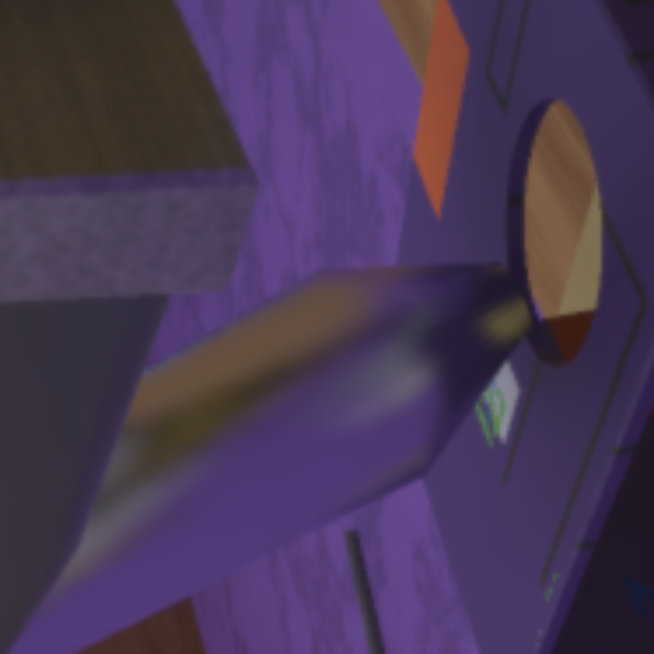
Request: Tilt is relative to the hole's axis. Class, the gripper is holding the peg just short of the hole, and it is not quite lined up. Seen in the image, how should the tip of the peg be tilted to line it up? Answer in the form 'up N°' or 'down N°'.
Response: down 20°
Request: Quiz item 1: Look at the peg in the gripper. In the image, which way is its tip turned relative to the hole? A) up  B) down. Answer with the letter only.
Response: A
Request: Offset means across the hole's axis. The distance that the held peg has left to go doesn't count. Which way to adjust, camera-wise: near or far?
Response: Near.
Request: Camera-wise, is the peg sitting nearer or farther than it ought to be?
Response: farther
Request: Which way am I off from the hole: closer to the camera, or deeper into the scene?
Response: Deeper into the scene.
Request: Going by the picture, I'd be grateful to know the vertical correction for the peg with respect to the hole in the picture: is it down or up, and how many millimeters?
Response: Up, 5.0 mm
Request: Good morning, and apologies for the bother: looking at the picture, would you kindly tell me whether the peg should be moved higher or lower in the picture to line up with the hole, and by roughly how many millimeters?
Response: Higher, by 5.0 mm
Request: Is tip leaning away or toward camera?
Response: toward
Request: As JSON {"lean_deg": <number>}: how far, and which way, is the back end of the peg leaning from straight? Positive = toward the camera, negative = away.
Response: {"lean_deg": -7}
